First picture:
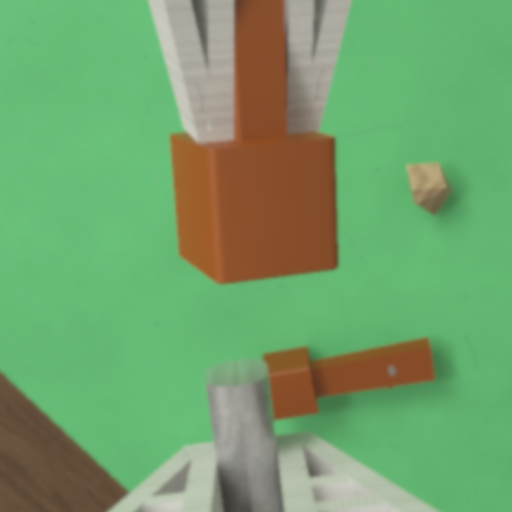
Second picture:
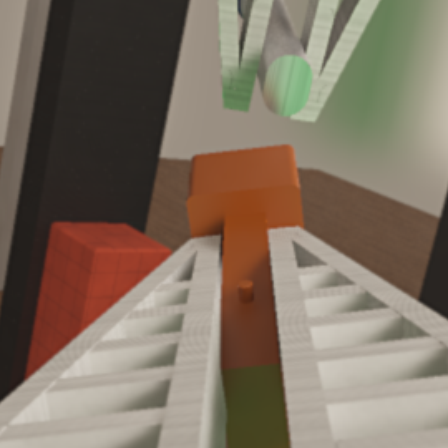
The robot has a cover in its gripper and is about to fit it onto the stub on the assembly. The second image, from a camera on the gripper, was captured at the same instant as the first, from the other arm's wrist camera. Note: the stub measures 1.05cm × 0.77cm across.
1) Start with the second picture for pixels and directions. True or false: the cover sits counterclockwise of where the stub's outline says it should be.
True.

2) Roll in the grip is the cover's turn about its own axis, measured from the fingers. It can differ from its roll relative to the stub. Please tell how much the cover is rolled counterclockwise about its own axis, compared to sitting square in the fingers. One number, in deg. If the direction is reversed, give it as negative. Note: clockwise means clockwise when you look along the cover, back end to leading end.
+0.2

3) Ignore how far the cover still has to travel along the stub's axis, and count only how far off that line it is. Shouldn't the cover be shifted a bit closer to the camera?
Yes

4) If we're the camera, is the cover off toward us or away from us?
away from us

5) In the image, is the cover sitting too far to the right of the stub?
No

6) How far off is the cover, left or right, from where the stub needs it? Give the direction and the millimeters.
11 mm left

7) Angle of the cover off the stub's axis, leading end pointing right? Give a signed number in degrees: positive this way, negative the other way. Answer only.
+3.2

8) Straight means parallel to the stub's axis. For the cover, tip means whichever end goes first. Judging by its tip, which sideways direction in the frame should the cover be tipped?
Left

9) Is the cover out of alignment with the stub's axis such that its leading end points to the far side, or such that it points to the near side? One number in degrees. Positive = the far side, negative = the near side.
+1.8

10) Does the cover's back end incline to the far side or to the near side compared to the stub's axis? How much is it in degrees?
near side, 1.8 degrees
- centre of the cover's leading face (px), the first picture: (256, 262)
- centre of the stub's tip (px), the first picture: (236, 372)
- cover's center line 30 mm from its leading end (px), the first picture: (243, 23)
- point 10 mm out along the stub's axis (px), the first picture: (226, 292)
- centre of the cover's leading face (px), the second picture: (248, 204)
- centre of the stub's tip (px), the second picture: (287, 86)
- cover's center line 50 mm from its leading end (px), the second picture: (253, 374)
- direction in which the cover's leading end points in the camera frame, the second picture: [-0.01, -0.45, 0.89]
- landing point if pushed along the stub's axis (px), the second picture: (244, 181)
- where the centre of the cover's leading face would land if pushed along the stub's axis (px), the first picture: (263, 329)

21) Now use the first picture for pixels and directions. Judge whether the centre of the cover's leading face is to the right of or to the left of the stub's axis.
right

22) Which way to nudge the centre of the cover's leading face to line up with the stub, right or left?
left

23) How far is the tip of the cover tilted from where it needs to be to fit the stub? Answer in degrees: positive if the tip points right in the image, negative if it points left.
-3.6°

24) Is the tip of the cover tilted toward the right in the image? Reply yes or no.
no
